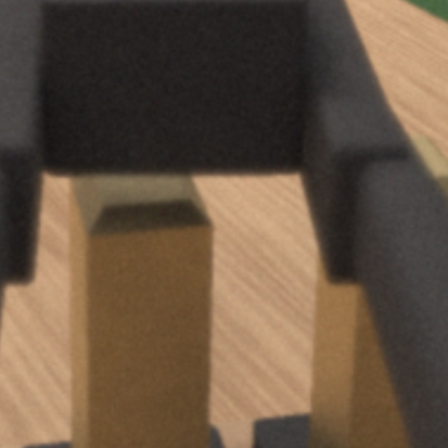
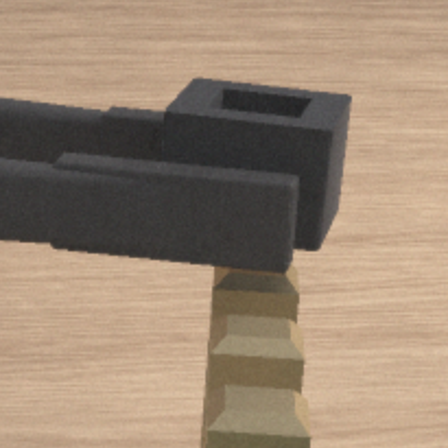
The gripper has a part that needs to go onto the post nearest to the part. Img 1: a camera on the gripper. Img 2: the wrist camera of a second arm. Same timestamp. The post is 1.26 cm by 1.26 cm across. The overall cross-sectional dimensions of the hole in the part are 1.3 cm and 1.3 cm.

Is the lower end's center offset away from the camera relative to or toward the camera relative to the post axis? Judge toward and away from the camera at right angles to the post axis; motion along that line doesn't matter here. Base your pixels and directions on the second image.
Toward

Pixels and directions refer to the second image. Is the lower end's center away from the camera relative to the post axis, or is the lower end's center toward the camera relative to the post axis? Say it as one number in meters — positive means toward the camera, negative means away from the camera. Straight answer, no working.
0.0026

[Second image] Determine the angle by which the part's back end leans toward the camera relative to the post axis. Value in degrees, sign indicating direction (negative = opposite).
0

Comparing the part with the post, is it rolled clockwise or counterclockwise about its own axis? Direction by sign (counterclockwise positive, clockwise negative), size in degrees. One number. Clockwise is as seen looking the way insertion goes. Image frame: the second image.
-9

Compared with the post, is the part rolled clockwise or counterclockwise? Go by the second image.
Clockwise

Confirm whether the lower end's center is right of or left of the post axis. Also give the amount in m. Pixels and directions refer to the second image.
Left, 0.0018 m

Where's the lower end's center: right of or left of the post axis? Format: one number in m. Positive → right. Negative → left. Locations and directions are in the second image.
-0.0018

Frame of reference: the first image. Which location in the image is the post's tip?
(138, 180)

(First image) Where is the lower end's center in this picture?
(168, 119)

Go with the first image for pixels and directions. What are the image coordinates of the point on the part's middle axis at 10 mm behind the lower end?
(168, 24)

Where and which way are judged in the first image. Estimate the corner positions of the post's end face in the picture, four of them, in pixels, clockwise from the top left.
(89, 163), (171, 156), (189, 198), (103, 206)

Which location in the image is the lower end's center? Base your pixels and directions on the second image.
(249, 220)

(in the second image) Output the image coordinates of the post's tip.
(257, 265)

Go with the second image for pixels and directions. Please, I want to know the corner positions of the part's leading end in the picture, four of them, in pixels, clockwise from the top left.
(185, 190), (339, 209), (318, 253), (153, 232)

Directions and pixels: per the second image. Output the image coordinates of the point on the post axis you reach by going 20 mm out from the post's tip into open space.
(269, 131)

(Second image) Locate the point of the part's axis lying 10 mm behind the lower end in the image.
(255, 152)

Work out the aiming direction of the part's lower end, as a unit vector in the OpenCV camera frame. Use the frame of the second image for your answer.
[-0.06, 0.90, 0.44]

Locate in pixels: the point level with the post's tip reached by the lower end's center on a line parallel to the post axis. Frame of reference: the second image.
(244, 270)

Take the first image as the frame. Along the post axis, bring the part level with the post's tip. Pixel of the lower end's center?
(167, 187)
